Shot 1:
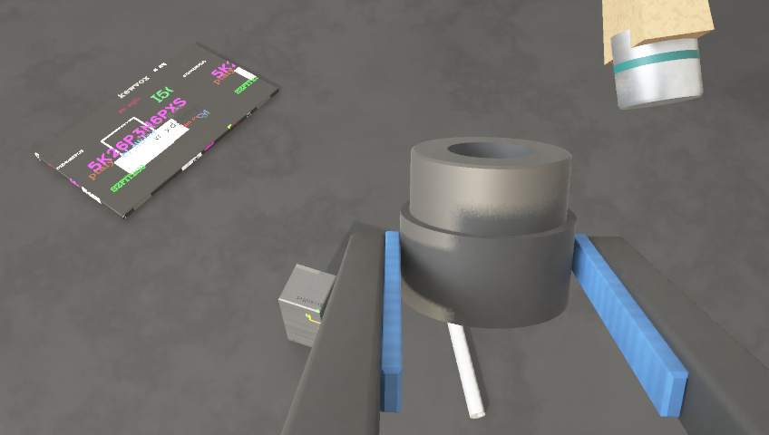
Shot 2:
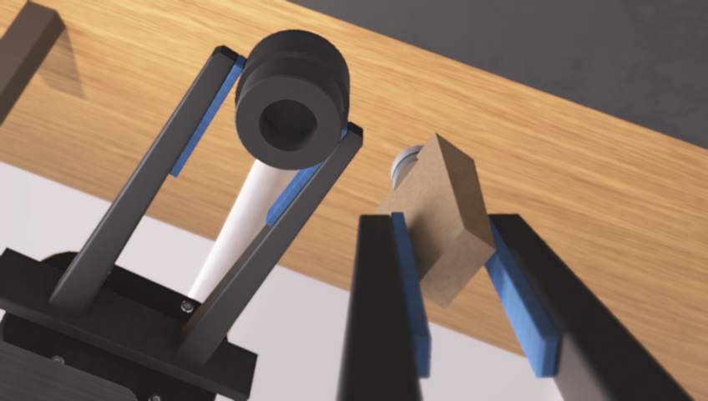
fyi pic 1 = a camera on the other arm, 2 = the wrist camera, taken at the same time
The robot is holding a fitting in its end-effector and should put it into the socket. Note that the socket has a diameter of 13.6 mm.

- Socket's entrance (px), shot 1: (490, 149)
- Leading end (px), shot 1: (660, 102)
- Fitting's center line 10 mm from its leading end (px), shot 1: (653, 43)
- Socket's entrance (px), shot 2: (288, 126)
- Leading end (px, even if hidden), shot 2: (419, 172)
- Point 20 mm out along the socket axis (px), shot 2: (278, 174)
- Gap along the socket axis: 6 mm
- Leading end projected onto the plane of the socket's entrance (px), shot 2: (417, 157)
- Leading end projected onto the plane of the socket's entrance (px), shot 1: (655, 140)
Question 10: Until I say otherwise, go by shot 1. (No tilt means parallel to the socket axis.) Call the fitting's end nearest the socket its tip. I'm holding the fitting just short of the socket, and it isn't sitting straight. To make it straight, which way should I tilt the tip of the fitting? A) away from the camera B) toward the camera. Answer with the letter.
A
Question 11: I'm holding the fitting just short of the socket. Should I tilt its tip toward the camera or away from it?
Away from the camera.
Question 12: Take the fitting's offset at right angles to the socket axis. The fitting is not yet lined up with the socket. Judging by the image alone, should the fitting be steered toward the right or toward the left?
Toward the left
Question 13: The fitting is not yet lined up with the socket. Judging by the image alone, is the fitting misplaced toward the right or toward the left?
Toward the right
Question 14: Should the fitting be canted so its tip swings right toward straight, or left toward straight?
Left
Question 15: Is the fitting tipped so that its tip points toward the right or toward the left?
Its tip points toward the right.
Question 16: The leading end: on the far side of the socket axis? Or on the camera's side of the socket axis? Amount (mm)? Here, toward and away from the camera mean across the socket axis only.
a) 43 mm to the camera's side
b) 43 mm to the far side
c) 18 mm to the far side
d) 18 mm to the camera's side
c
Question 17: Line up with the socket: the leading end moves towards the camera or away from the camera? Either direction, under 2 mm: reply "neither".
Towards
